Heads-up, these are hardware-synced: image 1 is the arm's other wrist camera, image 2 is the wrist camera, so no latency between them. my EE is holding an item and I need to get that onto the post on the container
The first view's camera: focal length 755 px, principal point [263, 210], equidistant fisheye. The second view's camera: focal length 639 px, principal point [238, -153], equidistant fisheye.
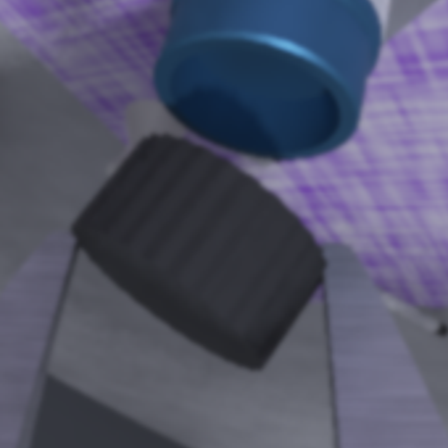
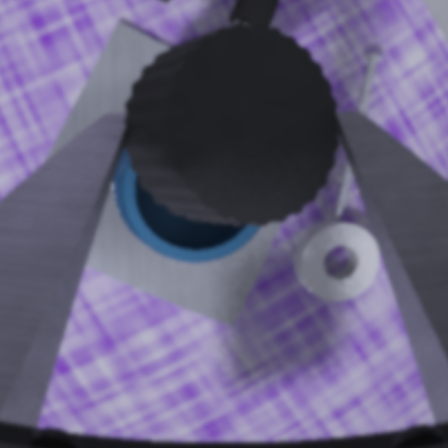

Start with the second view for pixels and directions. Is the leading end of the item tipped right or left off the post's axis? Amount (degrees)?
Left, 21°

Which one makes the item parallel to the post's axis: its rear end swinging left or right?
Left

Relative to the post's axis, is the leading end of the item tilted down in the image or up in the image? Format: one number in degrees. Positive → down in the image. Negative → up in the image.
3

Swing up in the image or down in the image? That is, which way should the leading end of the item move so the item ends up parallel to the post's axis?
Up

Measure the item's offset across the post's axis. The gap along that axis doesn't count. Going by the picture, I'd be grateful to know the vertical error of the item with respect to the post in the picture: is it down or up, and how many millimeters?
Up, 17 mm

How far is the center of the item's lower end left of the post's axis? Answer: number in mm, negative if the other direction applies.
-1
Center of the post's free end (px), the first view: [253, 105]
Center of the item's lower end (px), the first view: [230, 212]
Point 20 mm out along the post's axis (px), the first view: [229, 192]
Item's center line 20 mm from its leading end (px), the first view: [174, 287]
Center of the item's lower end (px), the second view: [208, 130]
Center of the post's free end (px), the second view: [197, 190]
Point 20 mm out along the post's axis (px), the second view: [208, 196]
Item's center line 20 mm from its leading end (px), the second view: [252, 124]
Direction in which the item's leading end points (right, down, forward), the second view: [-0.54, 0.42, 0.73]
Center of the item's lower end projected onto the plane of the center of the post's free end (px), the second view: [199, 131]
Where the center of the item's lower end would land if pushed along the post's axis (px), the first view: [247, 148]

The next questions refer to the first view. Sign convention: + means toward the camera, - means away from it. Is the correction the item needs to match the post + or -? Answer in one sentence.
The correction is +.

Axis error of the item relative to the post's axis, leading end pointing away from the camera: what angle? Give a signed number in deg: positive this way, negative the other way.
-5

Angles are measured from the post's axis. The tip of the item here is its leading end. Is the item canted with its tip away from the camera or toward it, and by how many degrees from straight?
Tip toward the camera, 5°
